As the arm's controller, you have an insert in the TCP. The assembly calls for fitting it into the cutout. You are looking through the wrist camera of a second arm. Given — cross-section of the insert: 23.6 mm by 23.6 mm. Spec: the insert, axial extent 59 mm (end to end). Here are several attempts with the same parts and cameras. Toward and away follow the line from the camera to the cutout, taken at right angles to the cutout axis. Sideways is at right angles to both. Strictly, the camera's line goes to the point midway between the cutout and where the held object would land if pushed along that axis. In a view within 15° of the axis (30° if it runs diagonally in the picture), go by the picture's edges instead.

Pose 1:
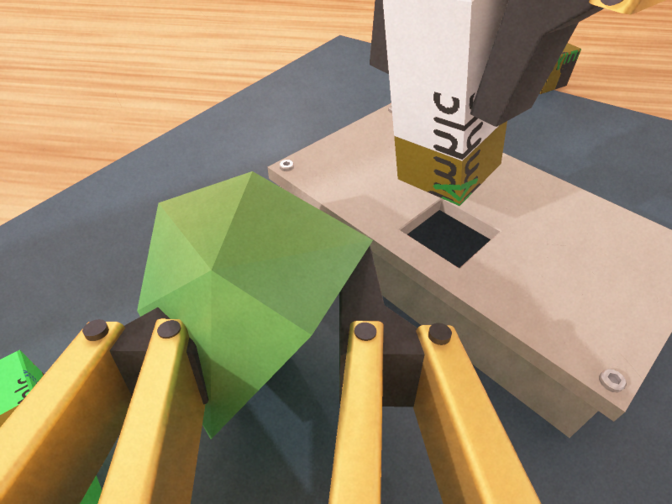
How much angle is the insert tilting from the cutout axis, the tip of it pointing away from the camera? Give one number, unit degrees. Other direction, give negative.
6

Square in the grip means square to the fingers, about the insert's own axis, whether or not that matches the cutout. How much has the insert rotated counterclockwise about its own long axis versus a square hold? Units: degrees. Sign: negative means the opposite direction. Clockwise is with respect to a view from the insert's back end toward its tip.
3

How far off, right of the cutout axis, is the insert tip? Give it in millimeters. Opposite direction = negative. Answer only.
-5.0

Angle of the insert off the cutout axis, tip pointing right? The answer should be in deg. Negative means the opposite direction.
9

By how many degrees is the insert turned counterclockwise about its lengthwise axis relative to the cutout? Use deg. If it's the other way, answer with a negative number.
2

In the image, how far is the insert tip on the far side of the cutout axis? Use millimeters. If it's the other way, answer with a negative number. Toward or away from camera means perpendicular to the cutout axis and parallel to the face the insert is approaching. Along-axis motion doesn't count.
8.5

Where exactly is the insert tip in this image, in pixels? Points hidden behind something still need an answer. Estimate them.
x=448, y=173

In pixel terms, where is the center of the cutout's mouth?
x=450, y=229

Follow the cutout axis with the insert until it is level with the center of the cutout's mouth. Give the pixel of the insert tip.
x=439, y=211

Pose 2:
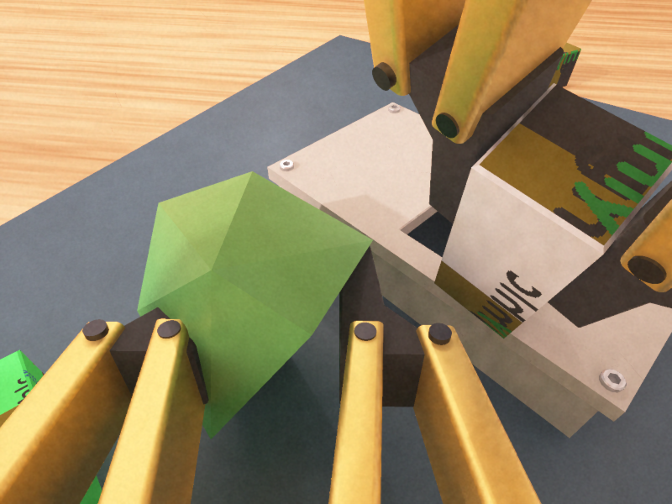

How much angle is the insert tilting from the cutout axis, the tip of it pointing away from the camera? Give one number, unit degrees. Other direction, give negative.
21

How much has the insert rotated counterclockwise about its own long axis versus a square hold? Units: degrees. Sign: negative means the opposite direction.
4

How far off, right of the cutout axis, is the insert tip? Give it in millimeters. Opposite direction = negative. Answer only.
17.0

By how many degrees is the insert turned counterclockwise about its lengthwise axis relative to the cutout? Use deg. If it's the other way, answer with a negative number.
1

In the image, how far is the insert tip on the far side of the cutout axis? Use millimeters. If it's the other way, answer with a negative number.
-23.0

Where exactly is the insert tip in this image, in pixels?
x=493, y=281

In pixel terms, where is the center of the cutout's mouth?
x=450, y=229

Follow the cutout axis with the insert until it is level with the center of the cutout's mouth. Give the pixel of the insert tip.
x=487, y=295

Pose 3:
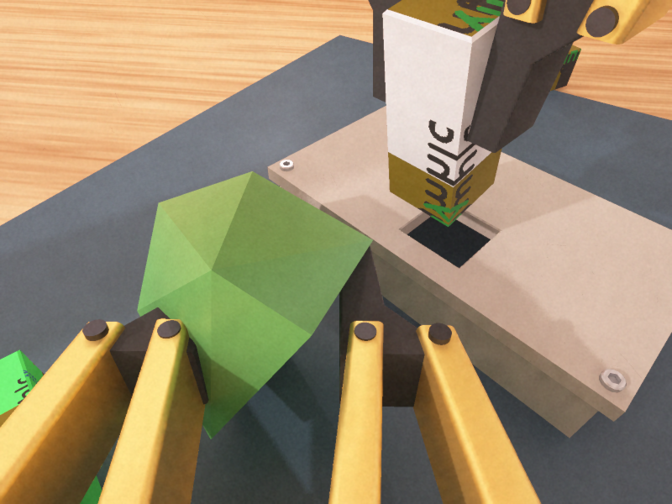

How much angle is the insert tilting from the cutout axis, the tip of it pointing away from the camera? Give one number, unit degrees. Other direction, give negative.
9

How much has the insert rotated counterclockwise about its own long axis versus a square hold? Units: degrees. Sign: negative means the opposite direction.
0

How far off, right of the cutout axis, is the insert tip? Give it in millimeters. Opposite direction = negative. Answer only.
-6.2

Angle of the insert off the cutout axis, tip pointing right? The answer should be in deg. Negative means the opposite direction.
5

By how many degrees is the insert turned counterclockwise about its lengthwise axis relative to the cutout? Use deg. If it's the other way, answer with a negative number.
0

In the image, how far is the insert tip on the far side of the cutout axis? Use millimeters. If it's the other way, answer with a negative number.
3.7

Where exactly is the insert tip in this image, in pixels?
x=440, y=189

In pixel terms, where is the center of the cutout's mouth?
x=450, y=229

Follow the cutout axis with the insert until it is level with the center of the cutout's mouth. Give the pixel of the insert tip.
x=433, y=218

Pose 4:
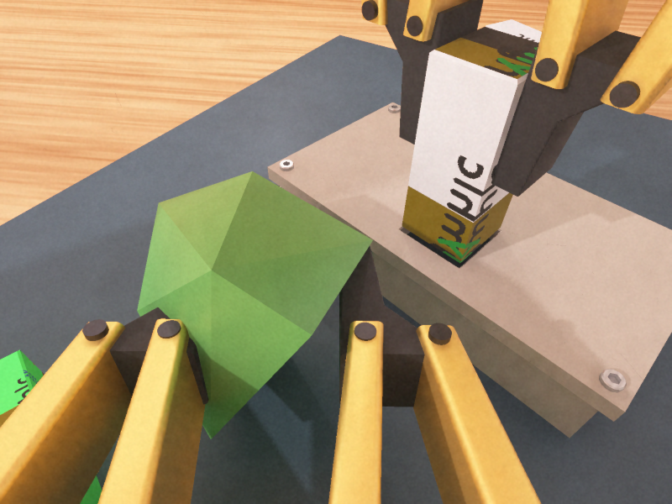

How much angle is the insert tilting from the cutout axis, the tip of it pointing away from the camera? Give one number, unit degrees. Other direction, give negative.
0

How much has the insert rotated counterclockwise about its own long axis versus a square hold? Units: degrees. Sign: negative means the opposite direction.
0

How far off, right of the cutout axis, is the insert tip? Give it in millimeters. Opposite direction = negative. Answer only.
0.0

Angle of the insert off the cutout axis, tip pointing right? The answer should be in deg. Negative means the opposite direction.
0

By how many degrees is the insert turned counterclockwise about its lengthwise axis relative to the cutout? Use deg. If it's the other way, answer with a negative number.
0

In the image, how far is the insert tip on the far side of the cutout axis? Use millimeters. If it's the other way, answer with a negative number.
0.0

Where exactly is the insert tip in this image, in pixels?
x=450, y=228

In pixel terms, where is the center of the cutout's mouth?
x=450, y=229

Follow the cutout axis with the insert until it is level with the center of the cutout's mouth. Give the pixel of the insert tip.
x=450, y=229

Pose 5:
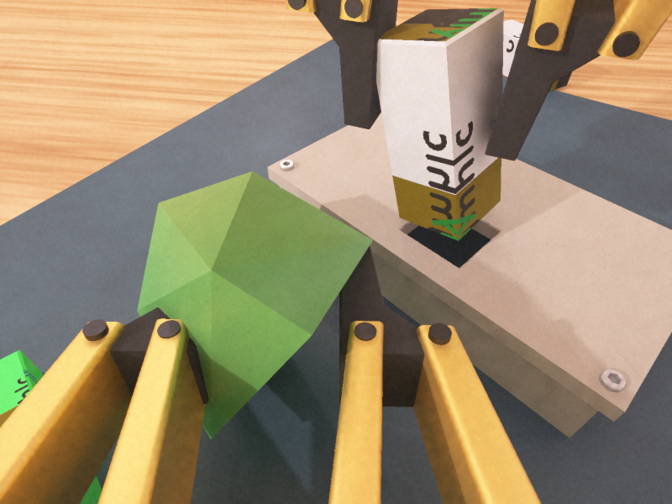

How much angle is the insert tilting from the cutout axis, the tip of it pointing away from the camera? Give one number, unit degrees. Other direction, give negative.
-1

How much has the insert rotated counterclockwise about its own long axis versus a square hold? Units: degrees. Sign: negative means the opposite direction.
-23

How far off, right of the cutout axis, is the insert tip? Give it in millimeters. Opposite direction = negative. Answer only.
-1.9

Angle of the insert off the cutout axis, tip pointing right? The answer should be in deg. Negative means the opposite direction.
15

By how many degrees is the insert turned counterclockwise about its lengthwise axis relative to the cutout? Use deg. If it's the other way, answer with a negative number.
0

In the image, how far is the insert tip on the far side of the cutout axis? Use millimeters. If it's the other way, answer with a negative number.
3.0

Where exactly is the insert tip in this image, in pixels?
x=449, y=211

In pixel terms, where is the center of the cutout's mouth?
x=450, y=229

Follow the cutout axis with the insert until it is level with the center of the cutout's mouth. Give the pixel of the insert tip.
x=446, y=223

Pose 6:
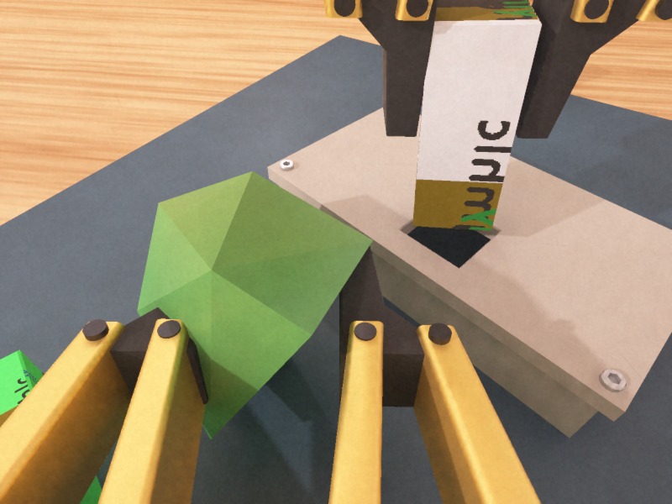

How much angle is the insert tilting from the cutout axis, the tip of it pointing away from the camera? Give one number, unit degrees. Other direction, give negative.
-2

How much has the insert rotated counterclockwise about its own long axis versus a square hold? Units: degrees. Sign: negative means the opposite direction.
-9

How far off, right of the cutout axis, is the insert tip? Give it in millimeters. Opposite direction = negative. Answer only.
-1.8

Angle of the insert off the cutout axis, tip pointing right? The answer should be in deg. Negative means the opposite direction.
5

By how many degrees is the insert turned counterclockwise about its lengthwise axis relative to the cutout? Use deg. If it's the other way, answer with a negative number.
36

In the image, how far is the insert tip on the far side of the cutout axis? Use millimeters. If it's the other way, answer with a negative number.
1.0

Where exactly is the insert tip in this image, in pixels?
x=450, y=207

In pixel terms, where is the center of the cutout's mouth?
x=450, y=229

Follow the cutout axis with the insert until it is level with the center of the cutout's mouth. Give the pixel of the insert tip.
x=445, y=226

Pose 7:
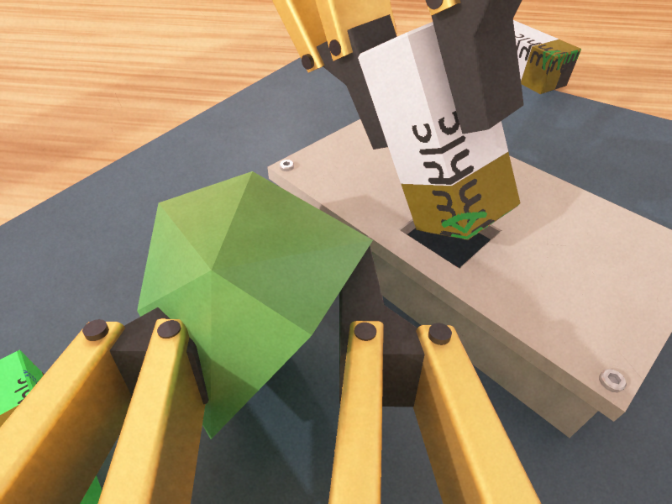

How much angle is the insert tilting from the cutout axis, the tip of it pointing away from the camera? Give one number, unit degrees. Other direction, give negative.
-14

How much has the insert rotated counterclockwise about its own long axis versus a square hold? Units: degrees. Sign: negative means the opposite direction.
-11

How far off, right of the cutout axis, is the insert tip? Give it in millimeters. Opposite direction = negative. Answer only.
4.2

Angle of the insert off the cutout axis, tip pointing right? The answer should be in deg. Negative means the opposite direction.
29

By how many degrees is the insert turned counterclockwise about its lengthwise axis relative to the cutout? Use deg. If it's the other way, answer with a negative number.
-10

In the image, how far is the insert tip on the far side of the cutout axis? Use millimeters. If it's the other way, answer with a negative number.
-0.7

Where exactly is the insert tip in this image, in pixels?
x=466, y=219

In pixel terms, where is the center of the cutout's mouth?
x=450, y=229

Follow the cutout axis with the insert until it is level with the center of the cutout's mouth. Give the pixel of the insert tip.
x=462, y=234

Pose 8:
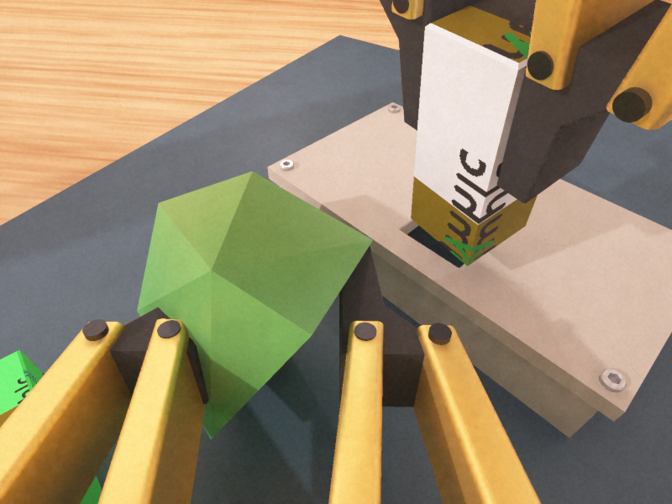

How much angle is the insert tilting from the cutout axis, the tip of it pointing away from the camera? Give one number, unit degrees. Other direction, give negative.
6

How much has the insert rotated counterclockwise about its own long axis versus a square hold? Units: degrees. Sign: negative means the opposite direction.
0

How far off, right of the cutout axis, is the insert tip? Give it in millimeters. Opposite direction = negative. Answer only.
4.3

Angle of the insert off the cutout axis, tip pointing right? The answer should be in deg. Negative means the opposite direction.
3

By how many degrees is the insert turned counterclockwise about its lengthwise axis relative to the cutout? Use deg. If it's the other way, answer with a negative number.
-9

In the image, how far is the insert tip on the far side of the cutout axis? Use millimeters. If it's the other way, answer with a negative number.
-9.8

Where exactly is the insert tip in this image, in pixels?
x=466, y=223

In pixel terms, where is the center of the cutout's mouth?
x=450, y=229

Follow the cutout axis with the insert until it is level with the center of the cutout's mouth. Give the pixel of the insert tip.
x=457, y=252
